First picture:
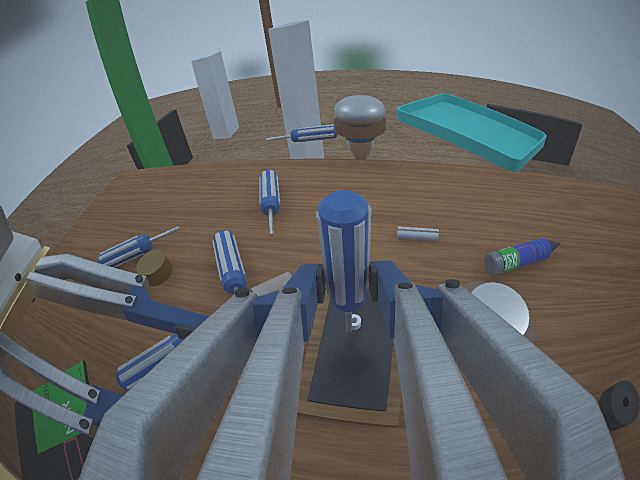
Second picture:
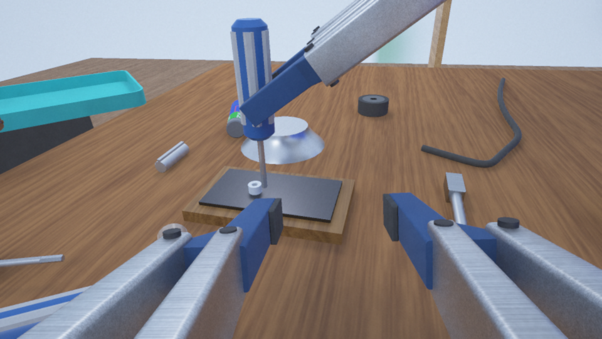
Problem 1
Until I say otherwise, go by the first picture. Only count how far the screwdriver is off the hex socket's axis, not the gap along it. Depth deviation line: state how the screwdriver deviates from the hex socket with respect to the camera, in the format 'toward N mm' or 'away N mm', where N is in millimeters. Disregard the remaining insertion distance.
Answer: toward 7 mm
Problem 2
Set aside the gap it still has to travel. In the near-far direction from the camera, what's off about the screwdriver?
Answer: It's too near the camera.
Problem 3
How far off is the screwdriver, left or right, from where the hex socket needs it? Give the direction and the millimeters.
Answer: 3 mm left
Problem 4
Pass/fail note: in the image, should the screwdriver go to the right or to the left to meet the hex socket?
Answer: To the right
